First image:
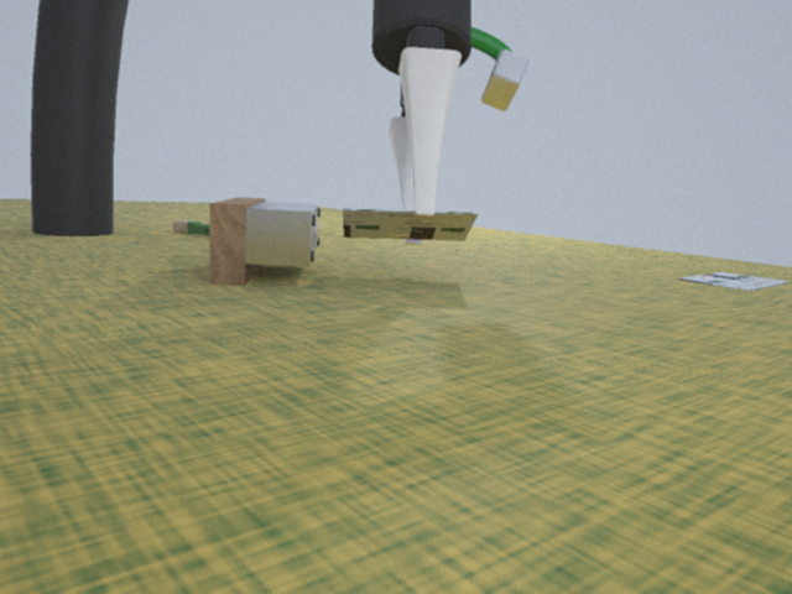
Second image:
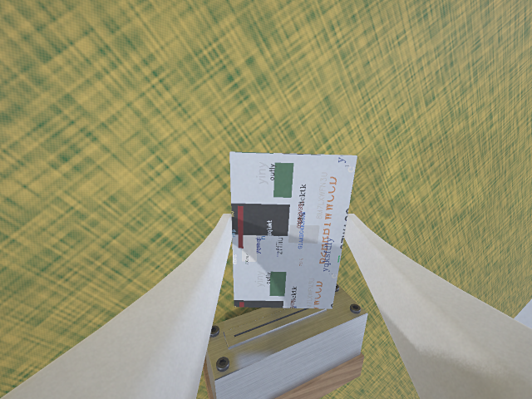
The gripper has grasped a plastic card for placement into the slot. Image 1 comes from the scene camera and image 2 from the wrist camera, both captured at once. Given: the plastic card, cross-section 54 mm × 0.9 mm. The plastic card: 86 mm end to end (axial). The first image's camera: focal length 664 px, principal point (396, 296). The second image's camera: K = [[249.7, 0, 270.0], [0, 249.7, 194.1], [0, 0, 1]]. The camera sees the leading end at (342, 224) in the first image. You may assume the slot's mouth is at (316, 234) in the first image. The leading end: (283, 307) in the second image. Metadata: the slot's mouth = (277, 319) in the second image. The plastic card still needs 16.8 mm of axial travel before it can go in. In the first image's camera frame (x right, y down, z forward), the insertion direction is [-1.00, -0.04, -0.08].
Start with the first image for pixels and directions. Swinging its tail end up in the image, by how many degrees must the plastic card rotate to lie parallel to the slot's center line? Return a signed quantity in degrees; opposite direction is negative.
-1
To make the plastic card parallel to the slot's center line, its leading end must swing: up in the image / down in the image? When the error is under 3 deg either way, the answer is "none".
none
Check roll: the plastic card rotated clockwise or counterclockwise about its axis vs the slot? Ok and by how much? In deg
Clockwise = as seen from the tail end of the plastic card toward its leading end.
Clockwise, 24 deg
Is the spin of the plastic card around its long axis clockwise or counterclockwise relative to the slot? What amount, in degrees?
Clockwise, 24 deg
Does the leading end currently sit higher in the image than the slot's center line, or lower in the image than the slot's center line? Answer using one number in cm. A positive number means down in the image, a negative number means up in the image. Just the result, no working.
-0.77
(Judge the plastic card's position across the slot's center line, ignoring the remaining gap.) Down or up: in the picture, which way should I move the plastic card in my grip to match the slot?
down
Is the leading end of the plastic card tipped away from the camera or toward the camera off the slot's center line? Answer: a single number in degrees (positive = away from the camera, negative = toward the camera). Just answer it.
1
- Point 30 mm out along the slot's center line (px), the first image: (362, 236)
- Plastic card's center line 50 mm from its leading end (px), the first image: (418, 226)
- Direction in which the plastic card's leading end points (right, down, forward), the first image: [-1.00, -0.02, -0.06]
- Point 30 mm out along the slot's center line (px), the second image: (278, 279)
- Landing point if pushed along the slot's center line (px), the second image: (282, 330)
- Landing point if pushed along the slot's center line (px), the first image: (317, 222)
